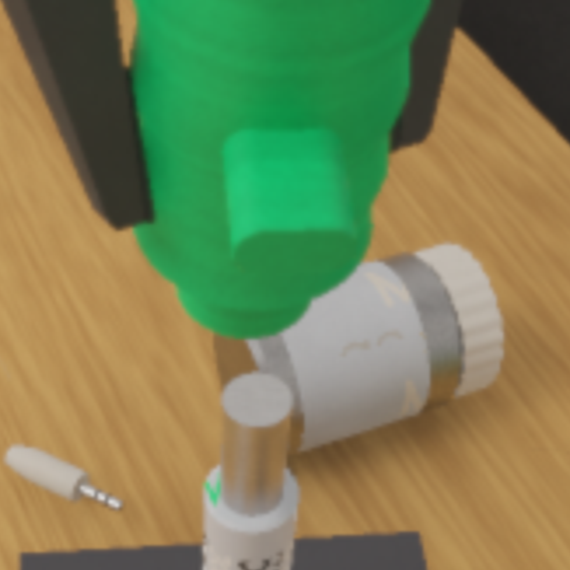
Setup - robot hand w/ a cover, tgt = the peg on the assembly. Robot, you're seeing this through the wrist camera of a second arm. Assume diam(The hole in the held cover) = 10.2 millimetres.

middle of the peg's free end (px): (257, 399)
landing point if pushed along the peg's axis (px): (237, 444)
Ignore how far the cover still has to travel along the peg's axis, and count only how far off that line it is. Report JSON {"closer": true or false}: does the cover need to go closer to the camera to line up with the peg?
{"closer": false}
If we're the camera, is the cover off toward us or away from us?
toward us
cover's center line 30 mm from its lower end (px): (269, 61)
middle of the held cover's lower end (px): (244, 285)
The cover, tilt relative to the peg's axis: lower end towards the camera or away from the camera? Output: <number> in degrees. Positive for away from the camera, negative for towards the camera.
5
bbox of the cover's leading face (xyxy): [175, 232, 313, 340]
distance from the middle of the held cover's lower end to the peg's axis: 8.3 mm
